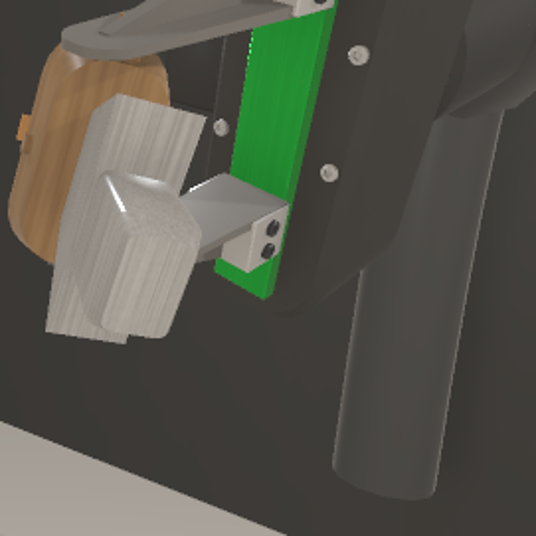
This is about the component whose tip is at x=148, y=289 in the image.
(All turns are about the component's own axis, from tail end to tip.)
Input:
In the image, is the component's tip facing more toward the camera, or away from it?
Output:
toward
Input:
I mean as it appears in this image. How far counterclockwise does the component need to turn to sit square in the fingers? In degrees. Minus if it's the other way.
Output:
16
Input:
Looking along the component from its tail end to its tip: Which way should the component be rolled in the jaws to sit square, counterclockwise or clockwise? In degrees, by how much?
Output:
clockwise, 16°
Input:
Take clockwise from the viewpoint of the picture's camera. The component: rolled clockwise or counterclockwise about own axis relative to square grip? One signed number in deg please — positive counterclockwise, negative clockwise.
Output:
-16
